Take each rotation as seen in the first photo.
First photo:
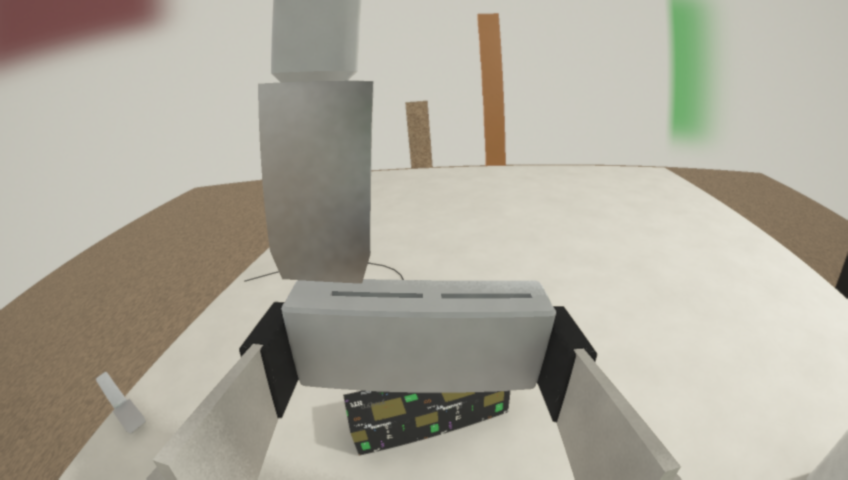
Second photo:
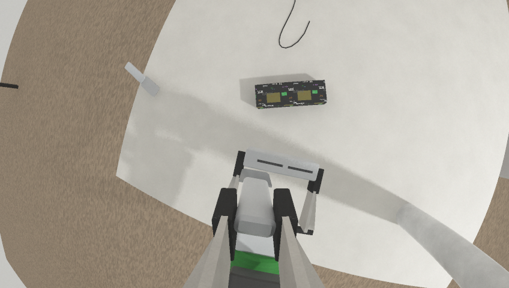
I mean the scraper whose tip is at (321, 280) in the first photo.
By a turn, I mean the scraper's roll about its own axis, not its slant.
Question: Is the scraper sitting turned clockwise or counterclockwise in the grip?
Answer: Clockwise
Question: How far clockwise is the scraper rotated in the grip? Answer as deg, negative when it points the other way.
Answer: 10.2
